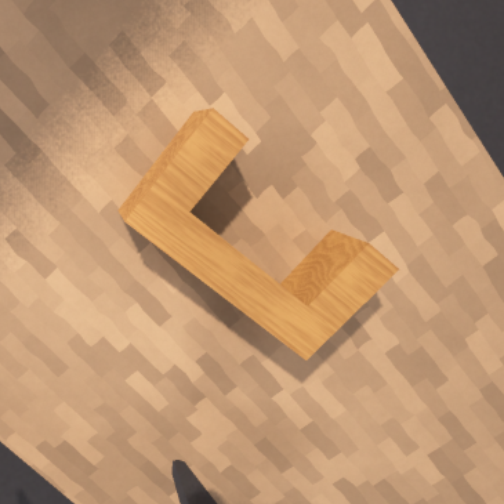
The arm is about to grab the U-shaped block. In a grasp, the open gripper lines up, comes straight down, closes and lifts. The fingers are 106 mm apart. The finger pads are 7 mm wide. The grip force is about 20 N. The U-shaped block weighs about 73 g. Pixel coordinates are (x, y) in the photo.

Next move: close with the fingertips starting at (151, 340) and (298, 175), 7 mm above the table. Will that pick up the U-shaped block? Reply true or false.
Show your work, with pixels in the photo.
Way in: clear.
The fingers overlap it by 26 mm from their tips.
Width at the pads: 19 mm
Once gripped, the pads press on it head-on.
Weight: about 73 g
Center of mass: (240, 250), 10 mm horizontally from the middle of where it's gripped
The pads can hold that.
Answer: true
